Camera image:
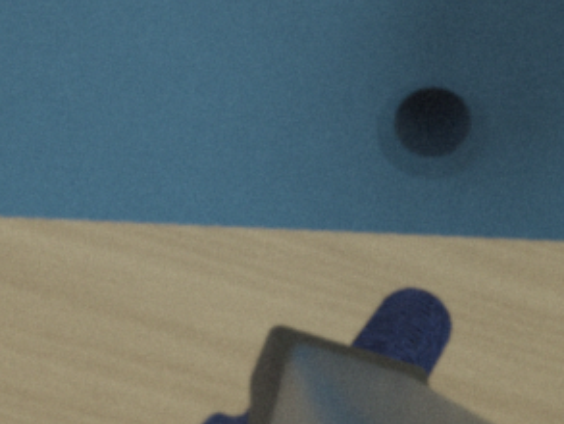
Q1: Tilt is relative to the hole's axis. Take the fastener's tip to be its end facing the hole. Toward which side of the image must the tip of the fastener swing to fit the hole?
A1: Left
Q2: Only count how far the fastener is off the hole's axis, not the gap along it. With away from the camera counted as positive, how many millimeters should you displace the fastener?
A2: -9.6 mm
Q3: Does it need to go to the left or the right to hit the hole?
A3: right
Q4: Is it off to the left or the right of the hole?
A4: left
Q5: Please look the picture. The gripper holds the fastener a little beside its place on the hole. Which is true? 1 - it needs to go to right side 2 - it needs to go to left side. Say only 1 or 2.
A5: 1
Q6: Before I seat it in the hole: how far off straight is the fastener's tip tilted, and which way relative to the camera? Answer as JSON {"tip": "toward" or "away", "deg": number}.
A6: {"tip": "away", "deg": 13}
